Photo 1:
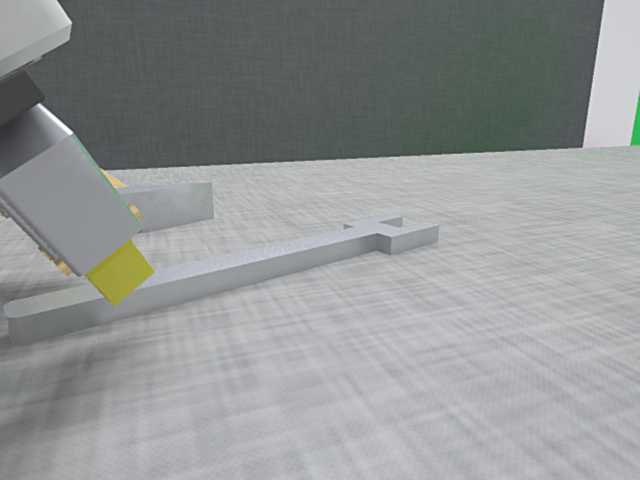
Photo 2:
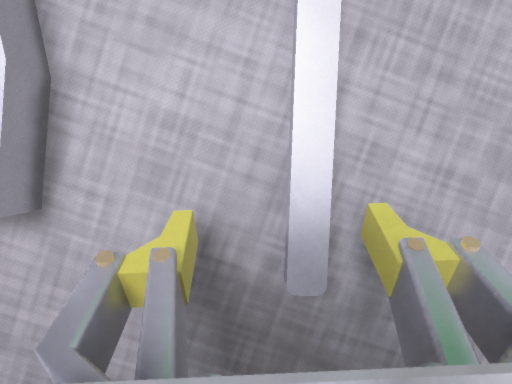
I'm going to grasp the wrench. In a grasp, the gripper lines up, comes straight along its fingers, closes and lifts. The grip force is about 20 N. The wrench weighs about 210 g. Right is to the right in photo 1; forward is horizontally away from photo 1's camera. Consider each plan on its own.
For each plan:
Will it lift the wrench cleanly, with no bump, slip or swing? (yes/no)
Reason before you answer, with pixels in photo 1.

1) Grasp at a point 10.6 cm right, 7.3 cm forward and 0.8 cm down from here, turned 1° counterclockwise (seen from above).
Open fingertips: [336, 217] and [427, 238]
Their height above the table: 0.8 cm
Way in: clear.
The fingers overlap it by 0.5 cm from their tips.
Width at the pads: 3.3 cm
Once gripped, the pads press on it about 5° from head-on.
Weight: about 210 g
Center of mass: [285, 258]
The pads can hold that.
Answer: yes

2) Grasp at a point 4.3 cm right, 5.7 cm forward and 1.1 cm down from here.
Open fingertips: [215, 232] and [285, 257]
Their height above the table: 0.4 cm
Way in: a finger hits the wrench at [273, 256].
Answer: no
